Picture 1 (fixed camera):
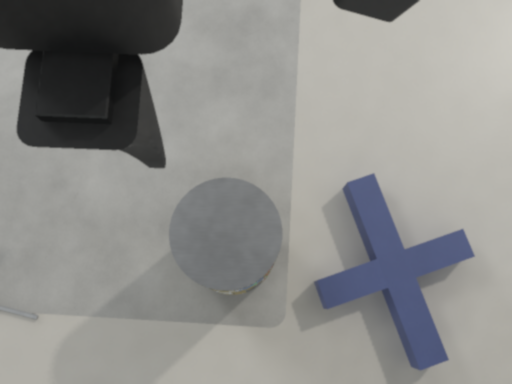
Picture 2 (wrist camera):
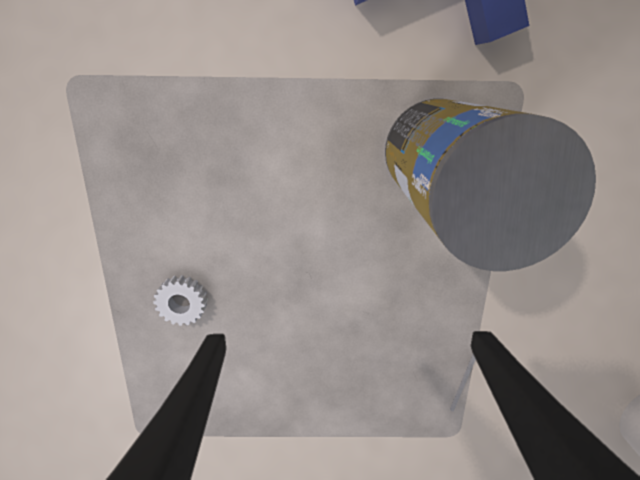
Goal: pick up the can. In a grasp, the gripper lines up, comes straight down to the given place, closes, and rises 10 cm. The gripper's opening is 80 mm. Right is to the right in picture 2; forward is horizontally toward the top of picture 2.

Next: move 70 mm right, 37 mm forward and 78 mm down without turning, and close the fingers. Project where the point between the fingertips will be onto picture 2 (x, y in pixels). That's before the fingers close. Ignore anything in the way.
[486, 174]

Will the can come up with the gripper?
Yes.

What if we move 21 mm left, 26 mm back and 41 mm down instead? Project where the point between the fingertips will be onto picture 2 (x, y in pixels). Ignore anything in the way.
[292, 334]

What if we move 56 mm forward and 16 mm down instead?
[349, 157]
